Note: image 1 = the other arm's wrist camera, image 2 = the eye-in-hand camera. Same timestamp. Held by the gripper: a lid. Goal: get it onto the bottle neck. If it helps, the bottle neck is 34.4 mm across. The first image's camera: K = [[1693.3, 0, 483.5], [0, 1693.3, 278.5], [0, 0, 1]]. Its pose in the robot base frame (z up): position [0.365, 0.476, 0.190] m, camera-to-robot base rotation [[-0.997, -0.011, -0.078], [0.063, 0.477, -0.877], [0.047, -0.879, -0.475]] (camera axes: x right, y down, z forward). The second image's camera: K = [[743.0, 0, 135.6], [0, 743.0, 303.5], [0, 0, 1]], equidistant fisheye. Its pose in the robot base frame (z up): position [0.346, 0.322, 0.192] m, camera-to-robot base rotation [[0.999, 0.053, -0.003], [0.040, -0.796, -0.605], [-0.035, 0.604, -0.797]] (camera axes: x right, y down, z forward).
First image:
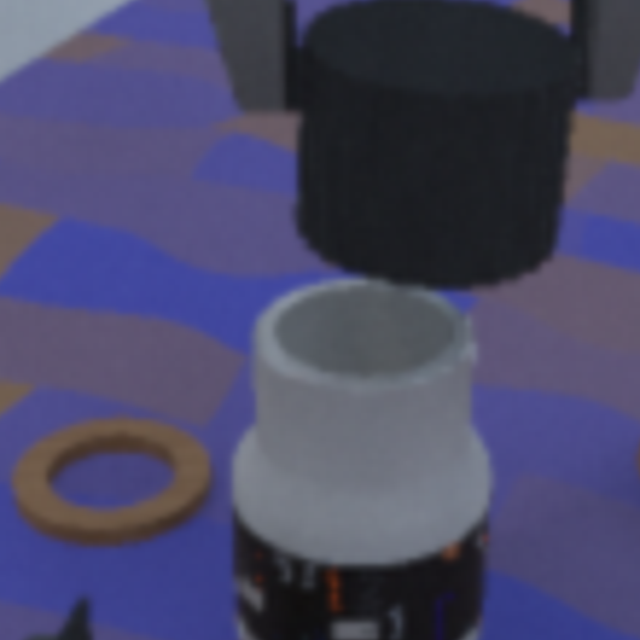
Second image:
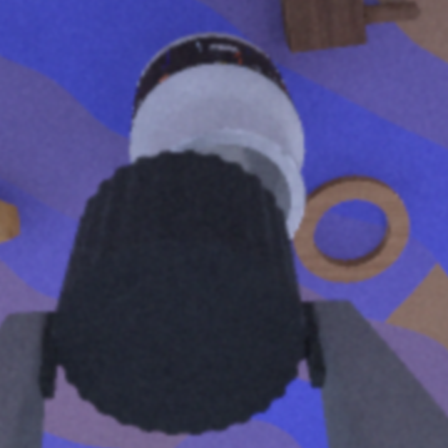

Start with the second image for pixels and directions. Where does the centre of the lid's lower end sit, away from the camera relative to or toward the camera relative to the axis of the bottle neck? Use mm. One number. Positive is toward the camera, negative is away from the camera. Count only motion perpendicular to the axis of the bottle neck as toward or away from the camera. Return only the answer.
2.5
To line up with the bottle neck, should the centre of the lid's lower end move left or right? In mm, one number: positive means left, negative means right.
-9.0
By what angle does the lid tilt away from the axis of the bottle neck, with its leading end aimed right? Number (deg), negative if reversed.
2
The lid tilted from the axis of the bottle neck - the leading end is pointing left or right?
Right
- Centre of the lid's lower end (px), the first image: x=427, y=226
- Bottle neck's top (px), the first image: x=364, y=329
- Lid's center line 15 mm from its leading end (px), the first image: x=434, y=136
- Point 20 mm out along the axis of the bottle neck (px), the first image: x=366, y=214
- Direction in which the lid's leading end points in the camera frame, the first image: [-0.09, 0.87, 0.48]
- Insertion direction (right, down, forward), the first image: [-0.05, 0.88, 0.47]
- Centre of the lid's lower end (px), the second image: x=183, y=245
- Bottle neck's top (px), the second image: x=225, y=204
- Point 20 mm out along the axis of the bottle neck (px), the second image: x=231, y=257
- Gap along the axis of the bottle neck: 18.6 mm
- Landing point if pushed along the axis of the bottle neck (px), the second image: x=181, y=197
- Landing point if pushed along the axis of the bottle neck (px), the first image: x=423, y=333
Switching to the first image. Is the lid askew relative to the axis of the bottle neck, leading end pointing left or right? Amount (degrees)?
2° left
